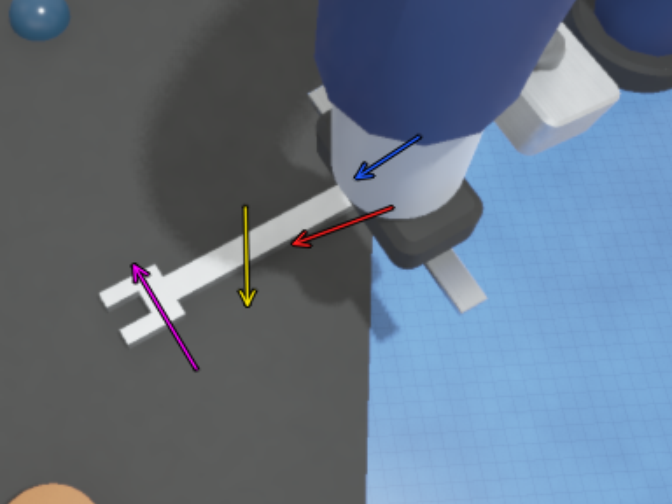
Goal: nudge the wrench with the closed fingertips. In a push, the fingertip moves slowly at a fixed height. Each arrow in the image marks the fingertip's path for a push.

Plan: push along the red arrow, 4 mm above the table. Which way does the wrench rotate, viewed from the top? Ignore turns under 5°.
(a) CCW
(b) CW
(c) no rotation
c
